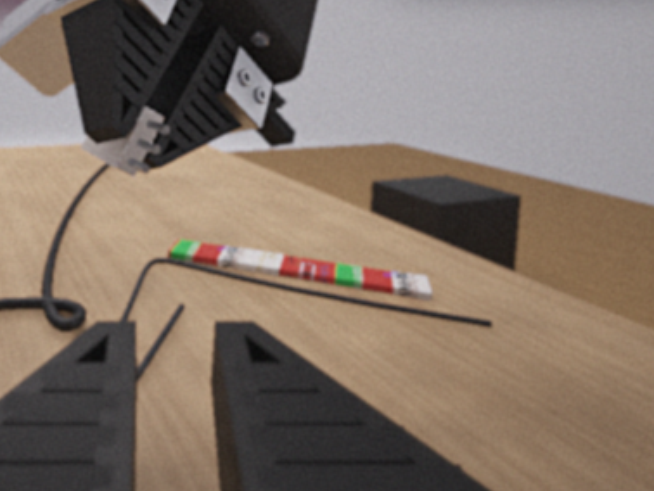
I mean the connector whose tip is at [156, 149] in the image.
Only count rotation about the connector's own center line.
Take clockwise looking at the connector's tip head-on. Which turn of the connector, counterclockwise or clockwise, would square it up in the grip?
Clockwise
